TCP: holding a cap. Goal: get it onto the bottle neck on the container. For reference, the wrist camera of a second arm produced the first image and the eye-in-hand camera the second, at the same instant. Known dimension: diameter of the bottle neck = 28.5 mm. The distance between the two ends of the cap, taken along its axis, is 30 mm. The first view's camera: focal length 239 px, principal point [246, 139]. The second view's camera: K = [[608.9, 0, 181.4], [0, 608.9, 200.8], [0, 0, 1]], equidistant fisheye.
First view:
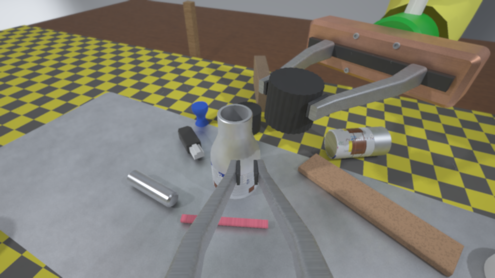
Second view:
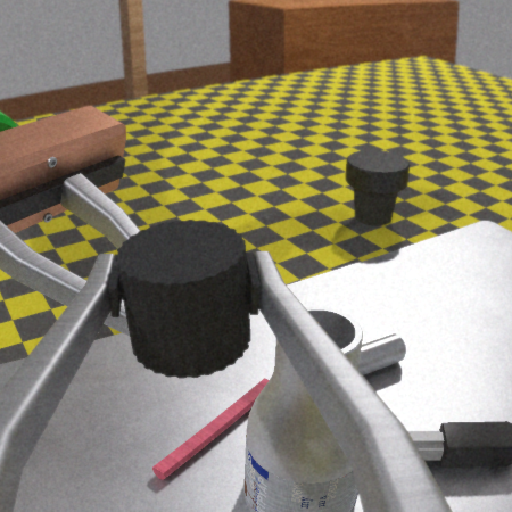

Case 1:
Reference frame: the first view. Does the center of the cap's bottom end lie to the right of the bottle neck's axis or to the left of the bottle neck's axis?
Right

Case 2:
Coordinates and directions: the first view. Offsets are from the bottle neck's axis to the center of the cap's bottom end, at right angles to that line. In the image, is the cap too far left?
No

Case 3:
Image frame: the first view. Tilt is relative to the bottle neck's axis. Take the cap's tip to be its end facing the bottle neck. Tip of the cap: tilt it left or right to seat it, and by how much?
Right by 2°

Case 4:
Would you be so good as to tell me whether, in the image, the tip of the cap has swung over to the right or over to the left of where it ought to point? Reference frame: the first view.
It has swung 2° over to the left.

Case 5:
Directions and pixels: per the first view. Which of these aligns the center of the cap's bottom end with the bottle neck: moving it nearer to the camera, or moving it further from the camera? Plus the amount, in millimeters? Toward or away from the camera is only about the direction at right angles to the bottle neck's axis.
Further, 18.5 mm

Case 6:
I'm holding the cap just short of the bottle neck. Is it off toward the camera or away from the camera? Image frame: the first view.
It's off toward the camera.
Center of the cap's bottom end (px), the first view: [288, 118]
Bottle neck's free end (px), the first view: [234, 113]
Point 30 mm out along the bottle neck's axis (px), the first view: [234, 78]
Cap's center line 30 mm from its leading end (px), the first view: [296, 80]
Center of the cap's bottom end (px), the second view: [191, 339]
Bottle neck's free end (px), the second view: [320, 330]
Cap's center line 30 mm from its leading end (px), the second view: [180, 249]
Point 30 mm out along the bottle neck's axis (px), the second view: [327, 249]
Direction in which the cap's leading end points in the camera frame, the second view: [0.10, 0.91, 0.41]
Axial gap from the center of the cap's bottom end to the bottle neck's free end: 11.0 mm
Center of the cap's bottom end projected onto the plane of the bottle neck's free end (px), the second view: [192, 368]
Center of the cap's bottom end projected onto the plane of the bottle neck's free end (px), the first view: [286, 130]

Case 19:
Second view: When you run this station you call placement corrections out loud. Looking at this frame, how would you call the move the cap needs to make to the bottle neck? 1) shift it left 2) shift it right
2
